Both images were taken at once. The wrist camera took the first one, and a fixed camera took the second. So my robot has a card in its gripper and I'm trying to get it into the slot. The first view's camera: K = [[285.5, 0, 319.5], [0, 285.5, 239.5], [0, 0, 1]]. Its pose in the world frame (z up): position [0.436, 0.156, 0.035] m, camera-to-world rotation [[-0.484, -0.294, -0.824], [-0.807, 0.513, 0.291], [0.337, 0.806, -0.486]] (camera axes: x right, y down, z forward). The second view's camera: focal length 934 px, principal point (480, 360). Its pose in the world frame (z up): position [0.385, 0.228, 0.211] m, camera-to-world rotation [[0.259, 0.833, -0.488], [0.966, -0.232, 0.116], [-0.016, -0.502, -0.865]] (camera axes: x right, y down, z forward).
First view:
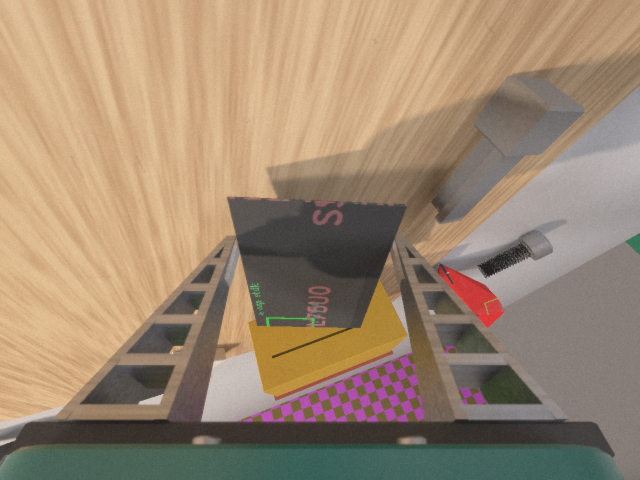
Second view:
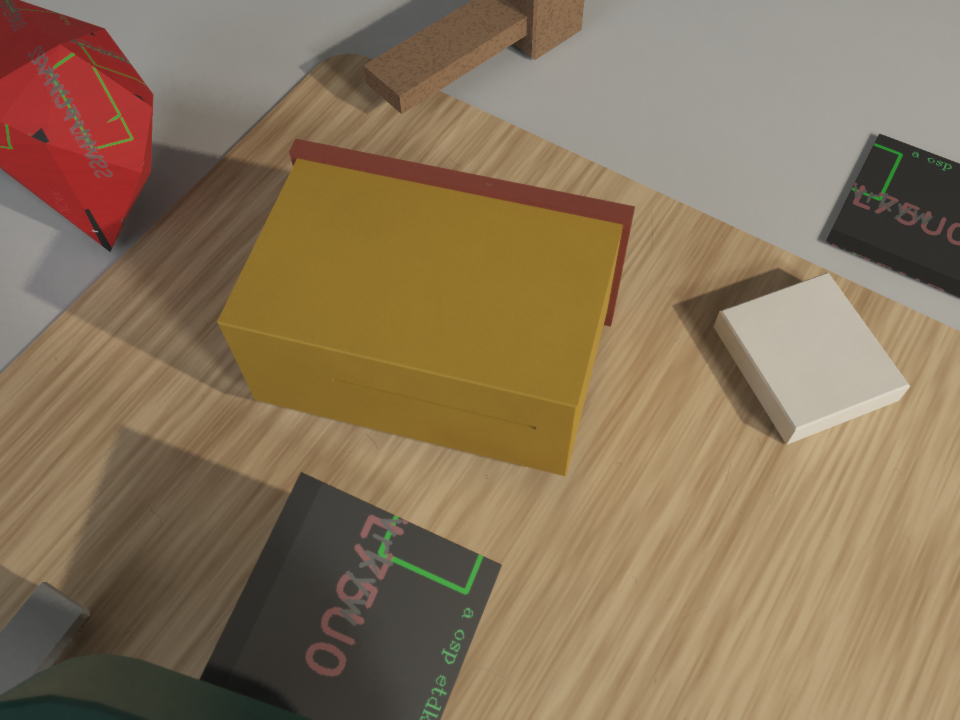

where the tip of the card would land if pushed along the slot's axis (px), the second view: (439, 408)
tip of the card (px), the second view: (402, 519)
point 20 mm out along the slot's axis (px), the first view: (314, 333)
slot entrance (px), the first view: (315, 341)

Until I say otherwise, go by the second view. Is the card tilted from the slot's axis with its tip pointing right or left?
right

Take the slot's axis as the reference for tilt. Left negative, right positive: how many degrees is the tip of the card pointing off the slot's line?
5°
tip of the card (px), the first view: (309, 326)
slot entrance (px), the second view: (432, 403)
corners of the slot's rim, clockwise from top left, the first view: (273, 355), (354, 325), (355, 327), (273, 358)
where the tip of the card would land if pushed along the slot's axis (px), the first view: (311, 339)

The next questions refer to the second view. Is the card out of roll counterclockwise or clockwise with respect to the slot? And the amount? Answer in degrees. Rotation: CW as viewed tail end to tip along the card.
20° clockwise

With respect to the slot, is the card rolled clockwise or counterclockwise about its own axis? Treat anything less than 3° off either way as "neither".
clockwise
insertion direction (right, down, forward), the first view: [0.01, 0.51, 0.86]

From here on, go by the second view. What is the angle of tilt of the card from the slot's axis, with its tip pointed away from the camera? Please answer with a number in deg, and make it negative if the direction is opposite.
-10

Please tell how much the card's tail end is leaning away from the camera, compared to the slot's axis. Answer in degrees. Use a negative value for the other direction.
10
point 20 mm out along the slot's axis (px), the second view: (408, 473)
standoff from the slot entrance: 31 mm
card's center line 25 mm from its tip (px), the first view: (311, 302)

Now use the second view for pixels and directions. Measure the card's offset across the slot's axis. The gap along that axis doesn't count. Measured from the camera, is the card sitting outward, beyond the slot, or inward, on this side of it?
Outward

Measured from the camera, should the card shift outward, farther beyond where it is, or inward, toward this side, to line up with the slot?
Inward
